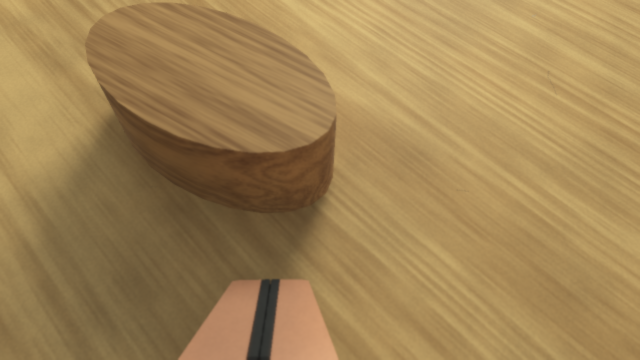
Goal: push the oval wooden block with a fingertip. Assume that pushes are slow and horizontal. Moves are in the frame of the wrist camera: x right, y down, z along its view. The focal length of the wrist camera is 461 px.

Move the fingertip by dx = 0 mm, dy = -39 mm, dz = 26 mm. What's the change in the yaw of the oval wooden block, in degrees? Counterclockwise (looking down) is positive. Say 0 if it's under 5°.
15
